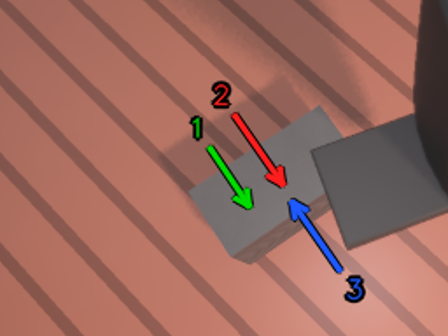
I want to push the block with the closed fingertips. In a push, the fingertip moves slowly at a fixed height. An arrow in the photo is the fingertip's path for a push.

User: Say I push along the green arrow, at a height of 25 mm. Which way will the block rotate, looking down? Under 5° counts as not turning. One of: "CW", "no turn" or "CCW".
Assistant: CCW
